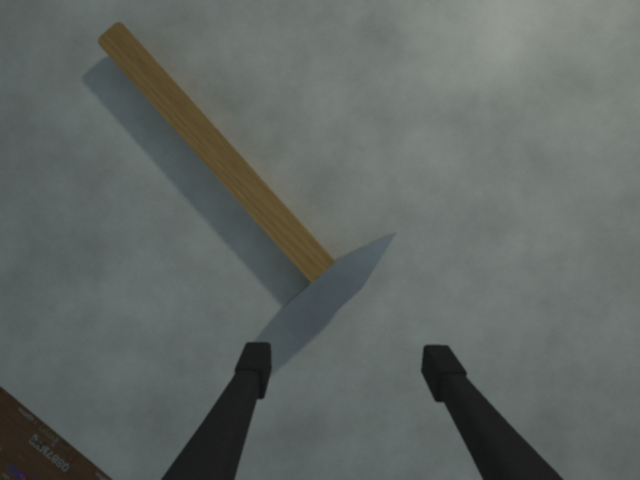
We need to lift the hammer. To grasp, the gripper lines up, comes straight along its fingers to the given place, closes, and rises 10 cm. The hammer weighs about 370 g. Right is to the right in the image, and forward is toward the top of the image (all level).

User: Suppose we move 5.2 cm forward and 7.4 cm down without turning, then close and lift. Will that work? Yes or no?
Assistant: No

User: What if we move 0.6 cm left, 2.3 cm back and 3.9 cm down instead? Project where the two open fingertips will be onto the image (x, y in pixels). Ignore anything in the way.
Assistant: (272, 374) and (386, 376)

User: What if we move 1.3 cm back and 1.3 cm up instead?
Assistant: (265, 406) and (434, 409)
